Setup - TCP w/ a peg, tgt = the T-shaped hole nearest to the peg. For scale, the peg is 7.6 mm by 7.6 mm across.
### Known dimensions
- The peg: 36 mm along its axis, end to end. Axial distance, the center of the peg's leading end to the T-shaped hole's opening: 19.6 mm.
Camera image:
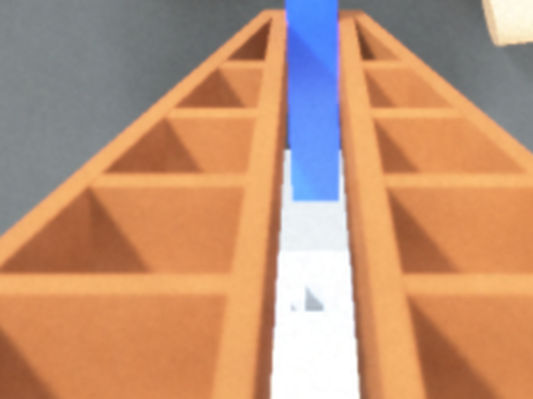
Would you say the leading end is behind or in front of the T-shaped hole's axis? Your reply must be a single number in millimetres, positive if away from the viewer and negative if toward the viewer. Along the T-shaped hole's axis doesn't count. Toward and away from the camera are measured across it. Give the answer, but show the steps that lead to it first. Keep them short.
Leading end at x=315, y=189, T-shaped hole at x=315, y=296
Gap along the axis ≈ 19.6 mm
Pushed straight in, it lands at x=315, y=294
Its miss has a component of 2.4 px away from the viewer
Scale that way ≈ 3.48 px/mm
Offset = 2.4 / 3.48 = 0.7 mm
Final answer: 0.7

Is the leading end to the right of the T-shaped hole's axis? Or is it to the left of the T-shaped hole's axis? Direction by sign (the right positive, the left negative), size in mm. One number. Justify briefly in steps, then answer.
Leading end at x=315, y=189, T-shaped hole at x=315, y=296
Gap along the axis ≈ 19.6 mm
Pushed straight in, it lands at x=315, y=294
Its miss has a component of 0.2 px to the right
Scale that way ≈ 5.93 px/mm
Offset = 0.2 / 5.93 = 0.0 mm
Final answer: 0.0

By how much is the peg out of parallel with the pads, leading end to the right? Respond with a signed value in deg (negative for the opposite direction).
1

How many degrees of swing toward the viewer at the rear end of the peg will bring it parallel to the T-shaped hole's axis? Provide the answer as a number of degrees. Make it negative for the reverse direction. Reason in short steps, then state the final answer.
If it were straight, the peg would be seen about 62° from end-on
It's seen about 59° from end-on
Its rear end leans 62 - 59 = 3° toward the viewer, so its leading end points away from the viewer
Final answer: -3

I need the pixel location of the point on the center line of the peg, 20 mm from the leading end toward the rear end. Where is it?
x=313, y=77

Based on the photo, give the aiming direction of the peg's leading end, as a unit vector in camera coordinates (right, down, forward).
[0.02, 0.95, 0.30]

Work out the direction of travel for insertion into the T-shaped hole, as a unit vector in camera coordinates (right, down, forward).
[0.00, 0.97, 0.25]

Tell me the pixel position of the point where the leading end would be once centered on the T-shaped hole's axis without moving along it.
x=315, y=191
